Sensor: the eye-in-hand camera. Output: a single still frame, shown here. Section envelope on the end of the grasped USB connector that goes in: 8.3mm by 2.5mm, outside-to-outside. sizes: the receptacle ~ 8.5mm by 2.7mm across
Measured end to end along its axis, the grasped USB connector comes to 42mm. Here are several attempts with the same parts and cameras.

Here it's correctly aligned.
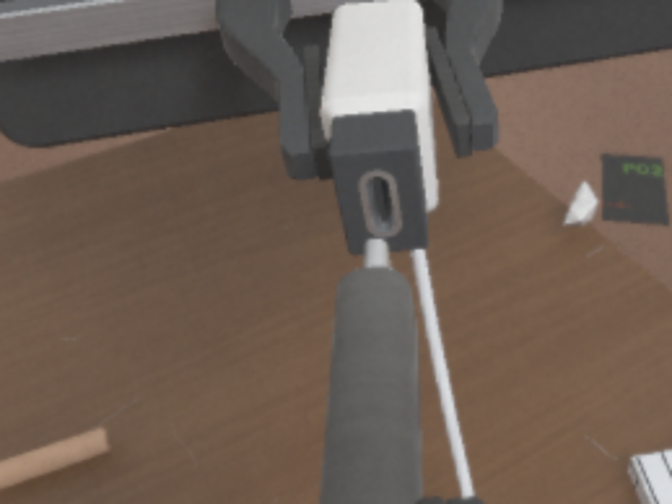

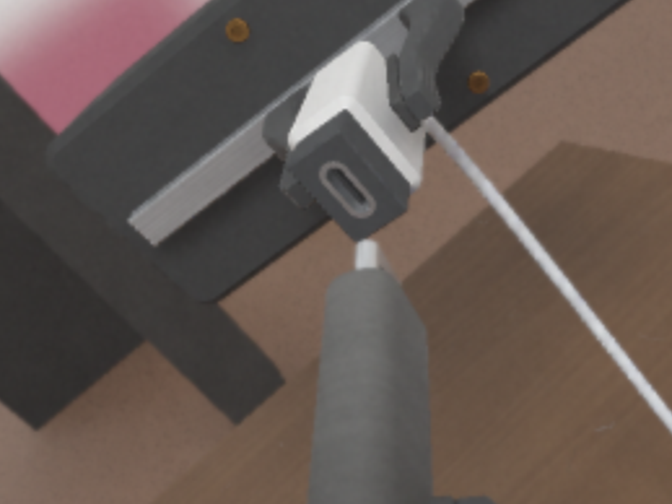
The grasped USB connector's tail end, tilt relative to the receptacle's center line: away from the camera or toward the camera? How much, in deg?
away, 9°
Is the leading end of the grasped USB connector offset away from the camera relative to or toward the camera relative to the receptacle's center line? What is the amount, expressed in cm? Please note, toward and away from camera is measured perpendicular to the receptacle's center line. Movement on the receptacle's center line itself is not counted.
toward, 0.72 cm
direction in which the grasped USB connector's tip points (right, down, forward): [-0.05, -0.66, 0.75]
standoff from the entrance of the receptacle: 2.87 cm
